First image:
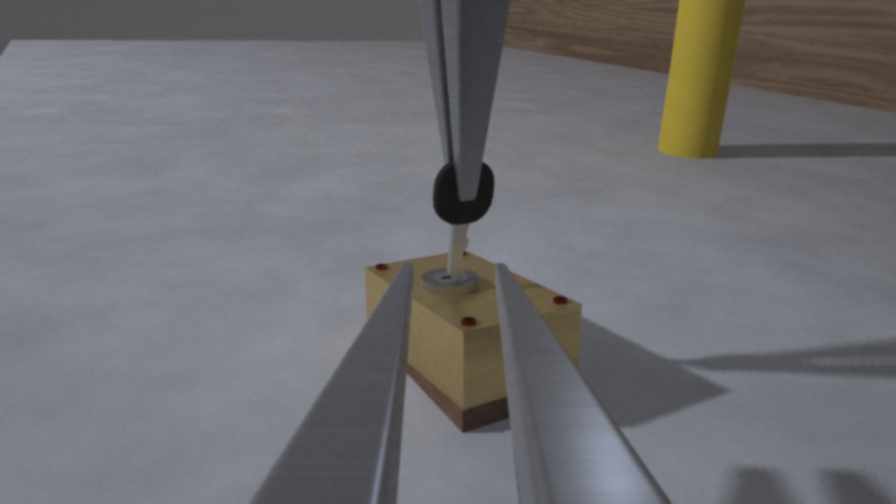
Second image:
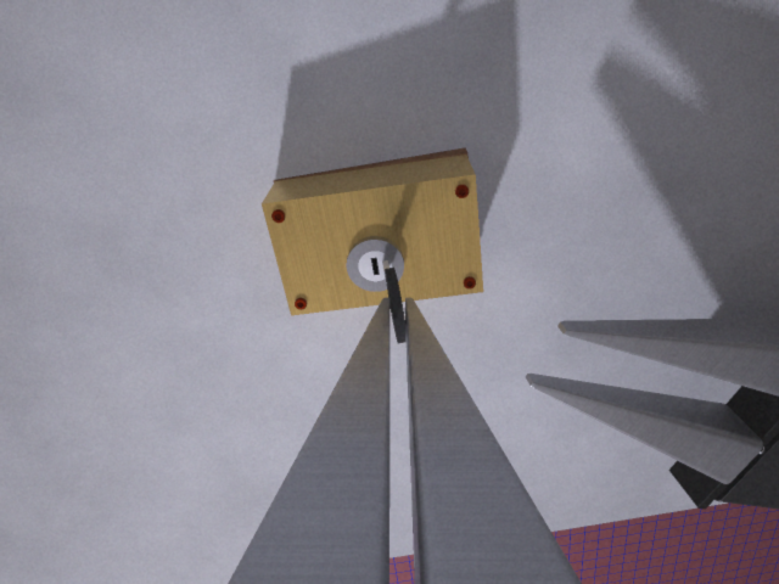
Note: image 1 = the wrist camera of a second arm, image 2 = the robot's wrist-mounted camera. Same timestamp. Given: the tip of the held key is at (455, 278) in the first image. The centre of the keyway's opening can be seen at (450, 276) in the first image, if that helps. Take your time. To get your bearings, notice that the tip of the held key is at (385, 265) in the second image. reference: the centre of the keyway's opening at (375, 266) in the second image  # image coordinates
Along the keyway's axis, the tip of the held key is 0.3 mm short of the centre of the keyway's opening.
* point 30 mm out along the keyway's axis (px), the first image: (449, 201)
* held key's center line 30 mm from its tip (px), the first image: (462, 204)
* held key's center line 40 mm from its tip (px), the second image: (397, 312)
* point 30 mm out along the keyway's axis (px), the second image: (373, 304)
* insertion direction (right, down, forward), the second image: [0.00, -0.48, 0.88]
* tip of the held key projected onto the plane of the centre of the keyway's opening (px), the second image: (385, 264)
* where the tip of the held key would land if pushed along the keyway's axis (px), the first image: (455, 279)
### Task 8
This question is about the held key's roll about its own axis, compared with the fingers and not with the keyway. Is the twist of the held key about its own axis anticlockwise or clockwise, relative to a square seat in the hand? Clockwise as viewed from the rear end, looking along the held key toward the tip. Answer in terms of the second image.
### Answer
anticlockwise
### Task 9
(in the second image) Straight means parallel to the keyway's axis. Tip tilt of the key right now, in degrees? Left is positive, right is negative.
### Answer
+6°
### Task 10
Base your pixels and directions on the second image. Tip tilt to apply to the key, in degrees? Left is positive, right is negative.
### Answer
-6°
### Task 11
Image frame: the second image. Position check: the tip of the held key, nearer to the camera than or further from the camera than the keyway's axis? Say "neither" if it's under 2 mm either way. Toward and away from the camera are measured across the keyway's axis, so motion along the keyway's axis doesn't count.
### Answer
neither
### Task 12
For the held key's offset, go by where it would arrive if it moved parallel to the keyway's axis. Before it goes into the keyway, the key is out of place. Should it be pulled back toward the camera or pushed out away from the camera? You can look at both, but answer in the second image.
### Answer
Pushed out
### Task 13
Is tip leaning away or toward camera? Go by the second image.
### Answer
away
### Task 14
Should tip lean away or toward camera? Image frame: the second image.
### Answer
toward
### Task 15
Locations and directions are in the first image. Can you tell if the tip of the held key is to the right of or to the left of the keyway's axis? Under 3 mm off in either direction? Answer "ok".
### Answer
ok
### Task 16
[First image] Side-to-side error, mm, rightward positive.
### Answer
2.2 mm
